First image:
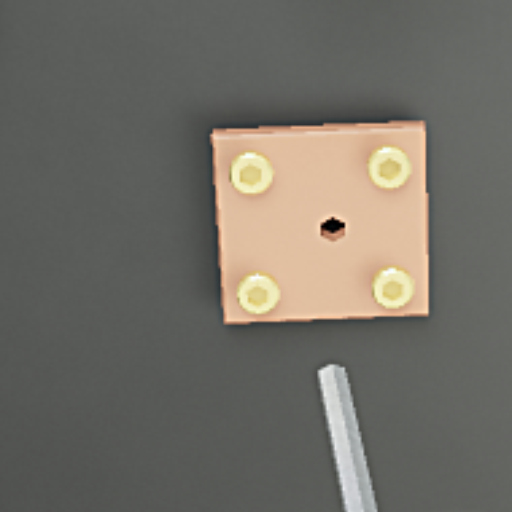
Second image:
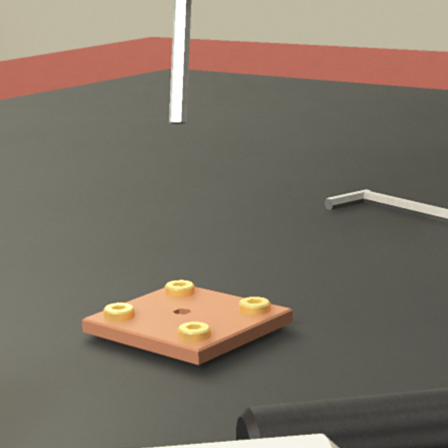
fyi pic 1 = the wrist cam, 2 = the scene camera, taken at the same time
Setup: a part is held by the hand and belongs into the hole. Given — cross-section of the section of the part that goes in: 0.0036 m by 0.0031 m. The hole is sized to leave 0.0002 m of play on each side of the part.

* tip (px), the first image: x=331, y=373
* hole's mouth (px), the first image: x=332, y=229
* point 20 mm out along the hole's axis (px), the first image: x=334, y=292
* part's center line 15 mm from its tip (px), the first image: x=353, y=478
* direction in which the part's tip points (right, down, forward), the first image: [-0.17, -0.50, 0.85]
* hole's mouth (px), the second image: x=182, y=311
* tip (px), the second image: x=177, y=123
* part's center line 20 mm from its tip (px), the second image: x=181, y=24
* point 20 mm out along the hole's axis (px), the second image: x=178, y=218
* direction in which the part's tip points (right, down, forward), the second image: [-0.05, 1.00, -0.07]
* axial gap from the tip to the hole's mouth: 39.7 mm
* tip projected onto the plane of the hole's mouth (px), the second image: x=185, y=311
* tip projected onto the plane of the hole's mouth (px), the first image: x=328, y=231
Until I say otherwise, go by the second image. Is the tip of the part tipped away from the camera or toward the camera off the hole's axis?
toward
